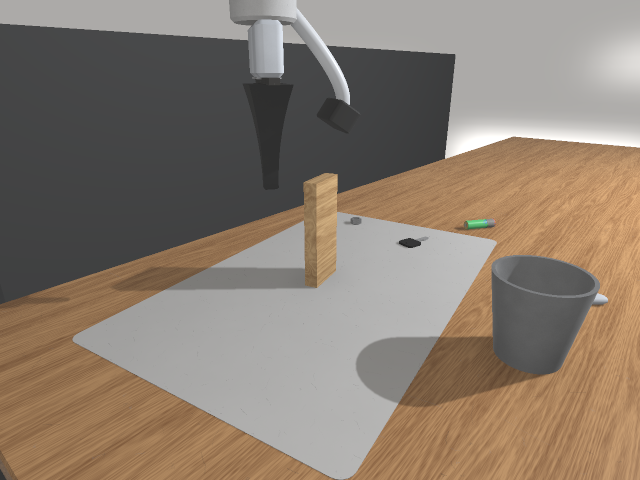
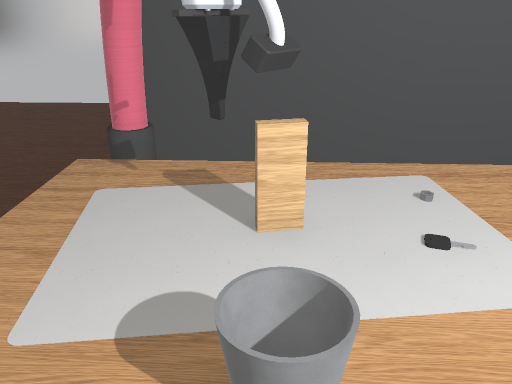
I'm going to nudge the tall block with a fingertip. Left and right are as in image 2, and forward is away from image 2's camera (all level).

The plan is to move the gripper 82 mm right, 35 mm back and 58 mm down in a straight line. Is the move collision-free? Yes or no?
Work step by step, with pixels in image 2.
Path of the gripper's tip: (217, 118) to (294, 181)
Height above the table: 126 mm to 67 mm
After 42 mm, a finger hits the tall block at (256, 121).
Answer: No
